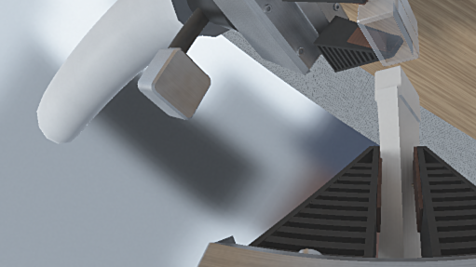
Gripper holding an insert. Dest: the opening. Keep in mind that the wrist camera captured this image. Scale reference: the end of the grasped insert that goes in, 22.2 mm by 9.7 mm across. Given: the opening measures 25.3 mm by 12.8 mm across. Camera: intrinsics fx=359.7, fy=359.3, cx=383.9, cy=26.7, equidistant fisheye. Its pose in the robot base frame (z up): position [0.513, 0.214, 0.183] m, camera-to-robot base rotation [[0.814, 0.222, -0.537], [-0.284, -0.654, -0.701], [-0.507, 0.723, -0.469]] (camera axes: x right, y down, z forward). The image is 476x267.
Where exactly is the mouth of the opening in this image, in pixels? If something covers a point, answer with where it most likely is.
x=389, y=40
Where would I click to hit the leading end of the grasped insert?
x=398, y=83
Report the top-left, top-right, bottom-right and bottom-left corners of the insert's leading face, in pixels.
x=376, y=71, x=399, y=65, x=417, y=93, x=396, y=98
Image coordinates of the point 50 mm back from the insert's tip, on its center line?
x=403, y=213
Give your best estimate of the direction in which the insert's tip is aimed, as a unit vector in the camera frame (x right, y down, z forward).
[-0.02, -0.74, 0.67]
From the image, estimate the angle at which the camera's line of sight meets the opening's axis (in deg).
45.3°
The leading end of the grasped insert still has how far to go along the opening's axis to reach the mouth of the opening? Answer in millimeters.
22.7 mm
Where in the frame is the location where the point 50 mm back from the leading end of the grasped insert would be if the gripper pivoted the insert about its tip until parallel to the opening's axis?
x=398, y=209
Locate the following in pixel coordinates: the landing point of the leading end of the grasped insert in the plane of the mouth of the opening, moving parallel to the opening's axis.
x=397, y=41
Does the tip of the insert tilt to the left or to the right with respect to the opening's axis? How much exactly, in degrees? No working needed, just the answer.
left, 1.8°
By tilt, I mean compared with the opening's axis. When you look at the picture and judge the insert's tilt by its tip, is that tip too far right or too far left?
The tip is too far left.
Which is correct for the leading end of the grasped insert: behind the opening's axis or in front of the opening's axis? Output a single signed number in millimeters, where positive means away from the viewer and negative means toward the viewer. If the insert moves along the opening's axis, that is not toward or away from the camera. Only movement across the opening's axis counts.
0.2
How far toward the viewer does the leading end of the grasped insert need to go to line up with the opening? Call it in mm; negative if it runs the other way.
0.2
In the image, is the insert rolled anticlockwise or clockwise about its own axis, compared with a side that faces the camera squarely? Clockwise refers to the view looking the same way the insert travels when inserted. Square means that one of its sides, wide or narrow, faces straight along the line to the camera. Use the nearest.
anticlockwise
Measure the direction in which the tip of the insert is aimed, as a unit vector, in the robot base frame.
[-0.54, 0.02, -0.84]
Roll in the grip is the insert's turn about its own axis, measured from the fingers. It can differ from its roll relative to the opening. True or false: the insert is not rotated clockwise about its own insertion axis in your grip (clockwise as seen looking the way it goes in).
True
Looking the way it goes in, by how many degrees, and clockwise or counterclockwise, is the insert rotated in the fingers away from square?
It's rotated 21.7° counterclockwise away from square.
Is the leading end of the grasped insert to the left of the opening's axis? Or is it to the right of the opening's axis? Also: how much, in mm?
right, 3.3 mm
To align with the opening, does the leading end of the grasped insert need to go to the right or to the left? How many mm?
left, 3.3 mm
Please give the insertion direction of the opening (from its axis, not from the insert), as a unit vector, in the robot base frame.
[-0.53, -0.07, -0.84]
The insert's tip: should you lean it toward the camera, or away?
away
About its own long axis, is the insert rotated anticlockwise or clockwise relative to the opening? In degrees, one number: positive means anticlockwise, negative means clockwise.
0.3
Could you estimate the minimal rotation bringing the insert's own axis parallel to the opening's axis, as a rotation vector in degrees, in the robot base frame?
[-4, -1, 3]
